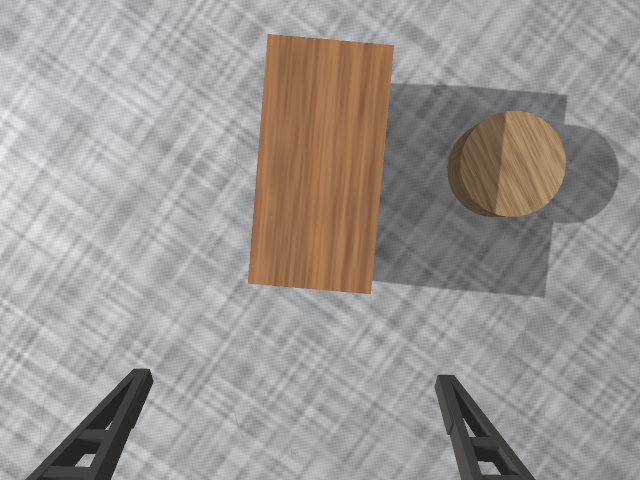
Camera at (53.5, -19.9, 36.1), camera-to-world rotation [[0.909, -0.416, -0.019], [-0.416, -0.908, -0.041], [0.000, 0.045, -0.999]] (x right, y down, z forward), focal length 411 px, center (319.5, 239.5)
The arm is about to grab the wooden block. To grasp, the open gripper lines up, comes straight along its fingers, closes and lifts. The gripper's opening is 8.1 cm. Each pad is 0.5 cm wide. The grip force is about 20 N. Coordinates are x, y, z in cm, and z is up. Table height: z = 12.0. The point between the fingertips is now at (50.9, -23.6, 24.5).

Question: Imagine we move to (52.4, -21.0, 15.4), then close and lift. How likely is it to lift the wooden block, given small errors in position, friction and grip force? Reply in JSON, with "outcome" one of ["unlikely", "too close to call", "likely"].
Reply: {"outcome": "likely"}
